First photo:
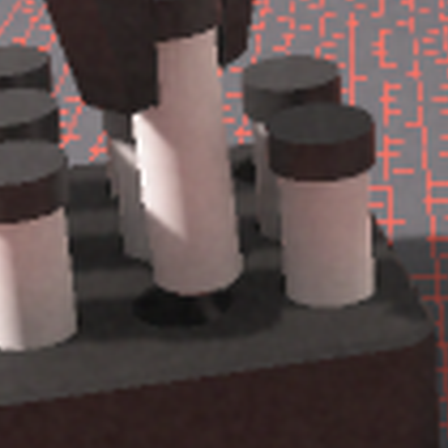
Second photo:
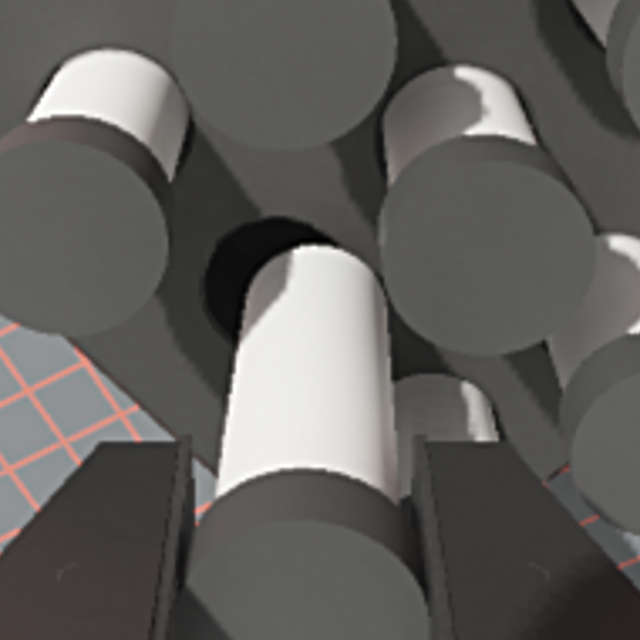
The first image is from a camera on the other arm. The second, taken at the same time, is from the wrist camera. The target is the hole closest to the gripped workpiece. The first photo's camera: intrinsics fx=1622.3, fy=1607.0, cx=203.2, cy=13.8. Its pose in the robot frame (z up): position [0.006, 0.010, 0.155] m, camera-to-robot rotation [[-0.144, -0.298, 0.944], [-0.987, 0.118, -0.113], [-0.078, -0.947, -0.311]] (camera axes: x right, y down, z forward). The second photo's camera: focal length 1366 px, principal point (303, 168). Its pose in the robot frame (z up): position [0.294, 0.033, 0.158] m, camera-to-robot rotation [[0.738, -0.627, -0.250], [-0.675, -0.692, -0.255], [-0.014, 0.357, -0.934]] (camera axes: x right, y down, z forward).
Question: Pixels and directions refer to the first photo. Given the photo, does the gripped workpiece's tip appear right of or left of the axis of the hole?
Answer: right
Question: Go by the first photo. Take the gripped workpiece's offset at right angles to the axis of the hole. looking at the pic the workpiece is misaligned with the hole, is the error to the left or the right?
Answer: to the right
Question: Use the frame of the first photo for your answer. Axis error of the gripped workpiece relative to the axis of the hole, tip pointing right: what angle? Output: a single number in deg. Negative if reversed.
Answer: 1.7
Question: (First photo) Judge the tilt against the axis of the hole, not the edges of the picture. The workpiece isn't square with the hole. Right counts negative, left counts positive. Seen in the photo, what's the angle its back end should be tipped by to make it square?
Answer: -1.7°
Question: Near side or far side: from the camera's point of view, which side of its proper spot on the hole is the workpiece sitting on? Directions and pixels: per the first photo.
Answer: Far side
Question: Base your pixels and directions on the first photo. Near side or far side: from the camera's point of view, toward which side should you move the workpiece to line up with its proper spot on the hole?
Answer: Near side
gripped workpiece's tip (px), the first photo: (198, 277)
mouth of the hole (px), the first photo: (182, 302)
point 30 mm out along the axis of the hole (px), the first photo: (166, 137)
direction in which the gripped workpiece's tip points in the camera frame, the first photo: [0.11, 0.95, 0.31]
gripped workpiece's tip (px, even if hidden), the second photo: (316, 307)
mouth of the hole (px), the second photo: (277, 288)
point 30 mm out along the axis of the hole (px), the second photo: (267, 440)
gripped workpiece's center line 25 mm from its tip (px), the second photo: (310, 429)
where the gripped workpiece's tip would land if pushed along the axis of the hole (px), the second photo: (316, 295)
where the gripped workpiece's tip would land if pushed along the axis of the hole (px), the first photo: (199, 292)
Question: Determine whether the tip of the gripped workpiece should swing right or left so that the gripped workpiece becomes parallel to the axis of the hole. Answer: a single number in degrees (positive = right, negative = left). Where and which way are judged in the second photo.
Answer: -0.9
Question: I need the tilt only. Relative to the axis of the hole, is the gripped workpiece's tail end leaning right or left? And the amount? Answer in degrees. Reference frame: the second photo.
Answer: 0.9° left
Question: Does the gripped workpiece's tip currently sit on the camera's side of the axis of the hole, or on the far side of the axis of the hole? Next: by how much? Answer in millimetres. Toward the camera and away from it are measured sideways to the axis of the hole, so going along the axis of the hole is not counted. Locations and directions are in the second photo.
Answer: 1 mm to the far side
